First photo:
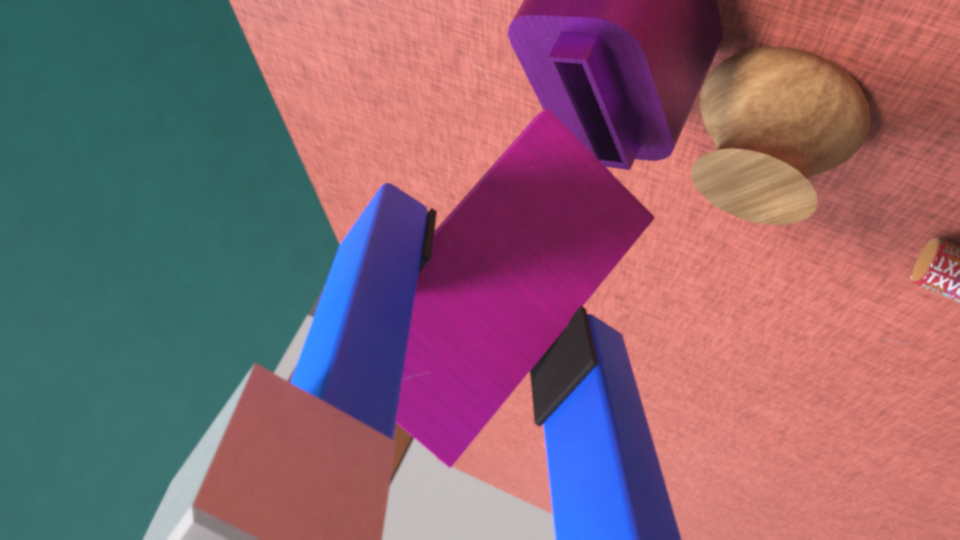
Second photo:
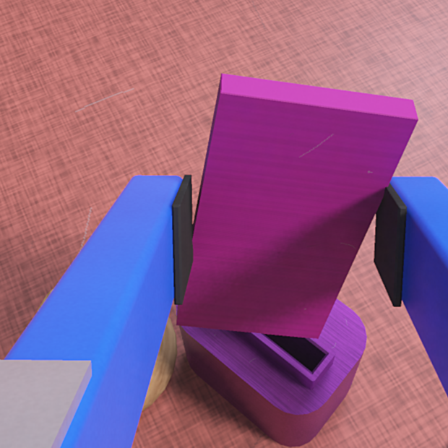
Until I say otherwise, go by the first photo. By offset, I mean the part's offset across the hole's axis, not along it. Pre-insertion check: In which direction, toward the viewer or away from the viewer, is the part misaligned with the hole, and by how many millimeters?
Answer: Toward the viewer, 5.0 mm
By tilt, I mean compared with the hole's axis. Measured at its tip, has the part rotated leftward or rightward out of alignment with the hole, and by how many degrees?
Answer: Rightward, 13.8°
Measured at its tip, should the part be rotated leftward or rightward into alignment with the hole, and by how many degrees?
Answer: Leftward, 13.8°
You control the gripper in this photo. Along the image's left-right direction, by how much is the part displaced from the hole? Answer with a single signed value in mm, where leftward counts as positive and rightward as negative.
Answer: -7.3 mm
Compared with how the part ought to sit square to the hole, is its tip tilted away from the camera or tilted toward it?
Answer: Toward it
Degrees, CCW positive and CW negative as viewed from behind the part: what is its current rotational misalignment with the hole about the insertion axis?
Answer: 39.2°
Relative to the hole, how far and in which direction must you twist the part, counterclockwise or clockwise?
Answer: Twist it 39.2° clockwise.
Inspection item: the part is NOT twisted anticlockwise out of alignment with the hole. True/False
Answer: False
